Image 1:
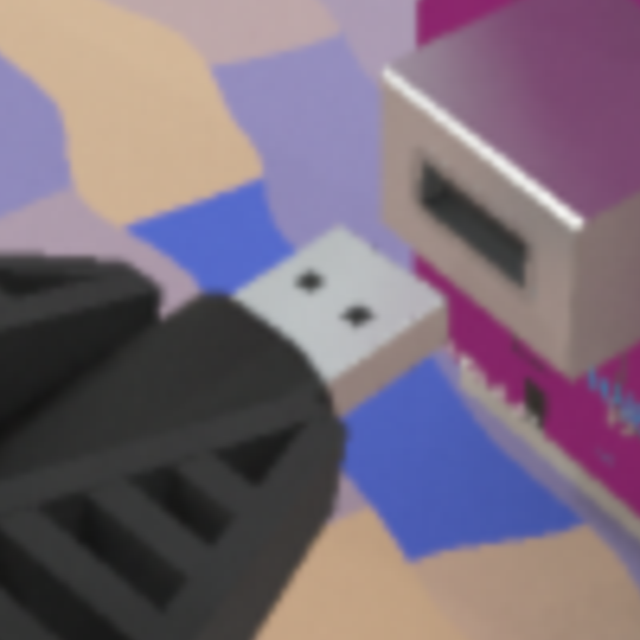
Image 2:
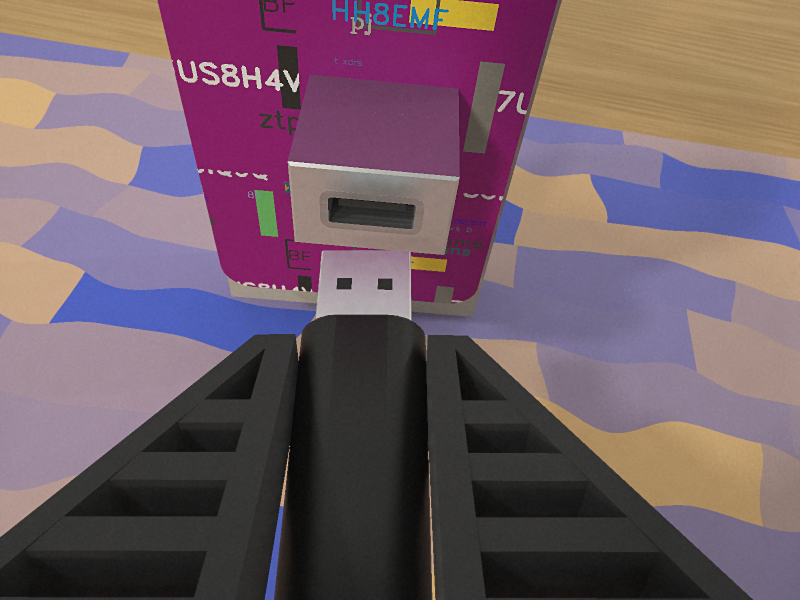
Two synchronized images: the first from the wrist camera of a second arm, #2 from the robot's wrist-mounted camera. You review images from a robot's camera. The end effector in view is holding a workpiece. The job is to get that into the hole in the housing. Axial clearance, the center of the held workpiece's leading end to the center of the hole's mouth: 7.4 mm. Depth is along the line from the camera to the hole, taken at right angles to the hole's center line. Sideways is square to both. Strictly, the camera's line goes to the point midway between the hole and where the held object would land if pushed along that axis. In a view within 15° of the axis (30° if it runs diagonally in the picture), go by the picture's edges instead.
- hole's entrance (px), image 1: x=473, y=223
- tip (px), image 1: x=395, y=282
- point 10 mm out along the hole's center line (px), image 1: x=367, y=280
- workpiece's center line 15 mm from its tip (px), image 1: x=237, y=388
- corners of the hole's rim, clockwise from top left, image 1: x=421, y=157, x=527, y=242, x=525, y=291, x=420, y=206
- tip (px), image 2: x=366, y=259
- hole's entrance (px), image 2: x=371, y=213
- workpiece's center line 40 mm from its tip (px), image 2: x=354, y=573
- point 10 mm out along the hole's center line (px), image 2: x=365, y=266
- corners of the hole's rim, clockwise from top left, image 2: x=327, y=196, x=416, y=204, x=413, y=229, x=328, y=221
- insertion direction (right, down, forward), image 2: [0.05, -0.79, 0.62]
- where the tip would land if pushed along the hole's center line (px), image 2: x=371, y=221
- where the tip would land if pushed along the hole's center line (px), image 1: x=472, y=240
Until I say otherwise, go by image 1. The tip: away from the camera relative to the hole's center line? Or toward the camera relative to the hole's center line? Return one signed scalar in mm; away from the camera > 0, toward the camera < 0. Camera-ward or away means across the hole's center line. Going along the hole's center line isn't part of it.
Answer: 1.2
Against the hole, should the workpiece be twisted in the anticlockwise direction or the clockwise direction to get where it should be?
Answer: clockwise
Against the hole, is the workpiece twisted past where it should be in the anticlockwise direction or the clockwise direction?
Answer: anticlockwise
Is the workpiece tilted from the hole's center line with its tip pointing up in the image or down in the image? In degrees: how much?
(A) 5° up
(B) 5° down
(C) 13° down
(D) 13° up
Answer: A
